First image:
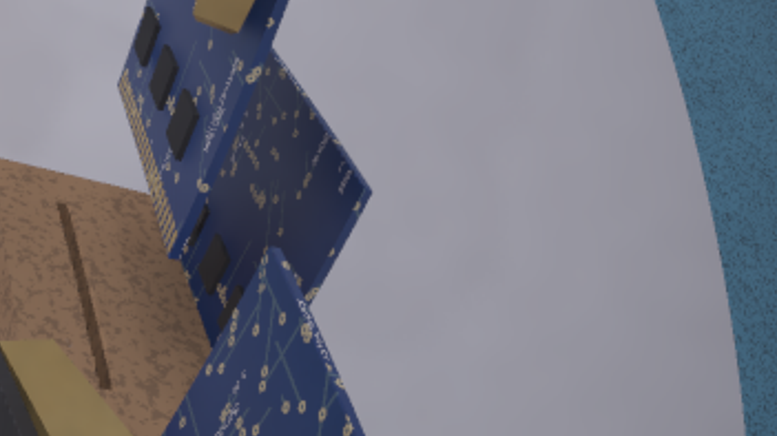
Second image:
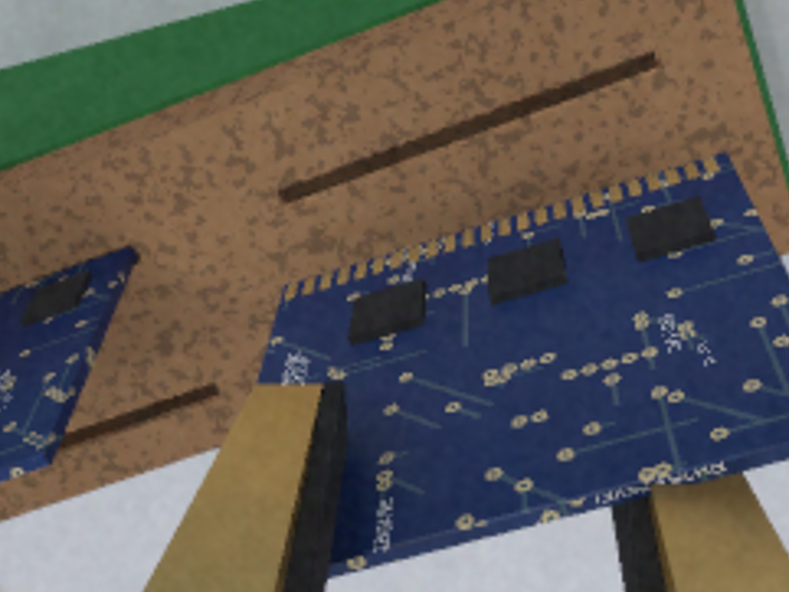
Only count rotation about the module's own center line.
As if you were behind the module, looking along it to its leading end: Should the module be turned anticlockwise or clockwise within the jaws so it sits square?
clockwise

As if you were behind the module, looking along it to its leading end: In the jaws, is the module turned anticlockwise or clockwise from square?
anticlockwise

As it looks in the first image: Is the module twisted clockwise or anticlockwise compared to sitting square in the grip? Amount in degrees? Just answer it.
anticlockwise, 18 deg

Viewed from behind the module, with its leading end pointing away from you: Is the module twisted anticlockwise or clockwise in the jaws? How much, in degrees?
anticlockwise, 18 deg
